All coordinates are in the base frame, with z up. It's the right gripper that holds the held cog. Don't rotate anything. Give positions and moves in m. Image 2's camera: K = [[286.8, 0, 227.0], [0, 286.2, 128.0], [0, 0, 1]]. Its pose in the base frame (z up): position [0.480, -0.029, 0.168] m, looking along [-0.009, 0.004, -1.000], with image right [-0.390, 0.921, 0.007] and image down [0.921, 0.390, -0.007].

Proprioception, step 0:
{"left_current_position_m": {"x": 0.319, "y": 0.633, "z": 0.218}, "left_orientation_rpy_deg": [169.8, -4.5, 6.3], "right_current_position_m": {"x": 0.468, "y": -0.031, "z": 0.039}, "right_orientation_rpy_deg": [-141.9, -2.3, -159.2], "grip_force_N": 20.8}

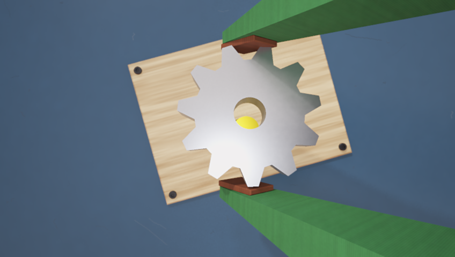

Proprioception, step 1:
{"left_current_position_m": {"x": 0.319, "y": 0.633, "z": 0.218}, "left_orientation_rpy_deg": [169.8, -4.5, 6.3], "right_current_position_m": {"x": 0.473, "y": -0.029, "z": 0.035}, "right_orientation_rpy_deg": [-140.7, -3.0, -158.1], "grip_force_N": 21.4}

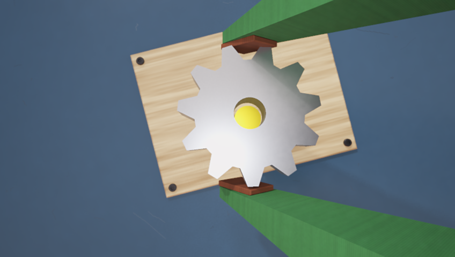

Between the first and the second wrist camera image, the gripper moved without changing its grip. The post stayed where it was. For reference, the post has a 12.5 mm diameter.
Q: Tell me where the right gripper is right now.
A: {"x": 0.473, "y": -0.029, "z": 0.035}

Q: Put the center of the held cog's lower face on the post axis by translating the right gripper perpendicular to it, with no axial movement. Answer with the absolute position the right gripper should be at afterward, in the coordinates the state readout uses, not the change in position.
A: {"x": 0.473, "y": -0.028, "z": 0.035}

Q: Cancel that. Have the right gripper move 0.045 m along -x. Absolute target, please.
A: {"x": 0.428, "y": -0.029, "z": 0.035}
